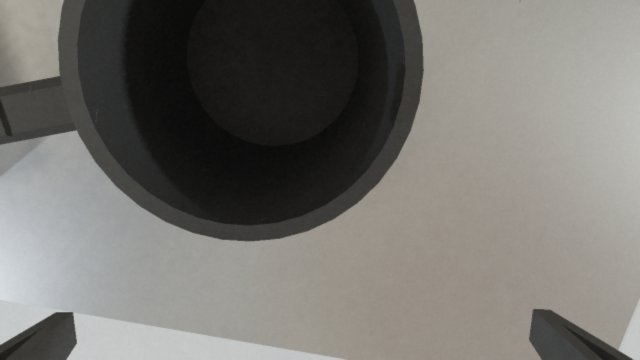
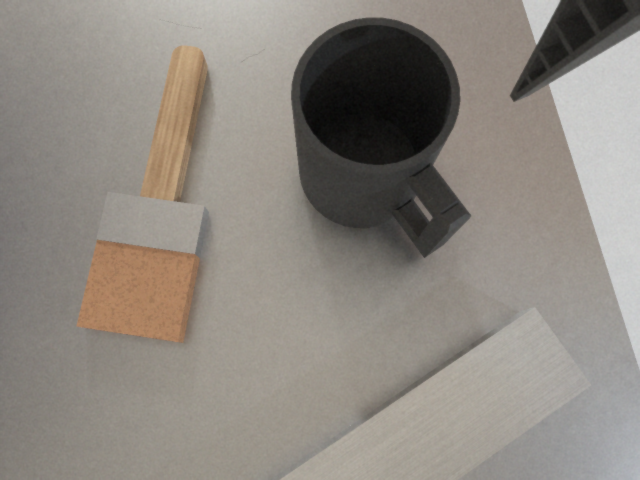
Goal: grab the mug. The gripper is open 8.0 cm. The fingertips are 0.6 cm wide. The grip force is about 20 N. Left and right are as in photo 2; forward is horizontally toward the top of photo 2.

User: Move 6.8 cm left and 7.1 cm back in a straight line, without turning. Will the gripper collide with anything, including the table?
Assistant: No.
